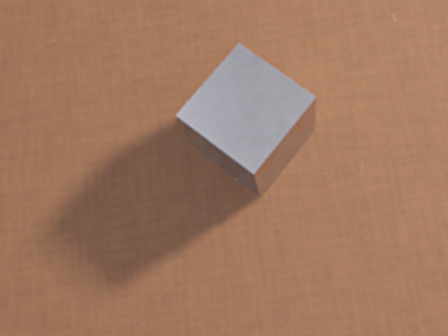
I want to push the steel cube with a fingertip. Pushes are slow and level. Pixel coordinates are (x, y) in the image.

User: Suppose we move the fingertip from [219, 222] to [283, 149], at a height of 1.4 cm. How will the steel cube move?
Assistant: It slides, and turns counterclockwise by about 40° (seen from above).
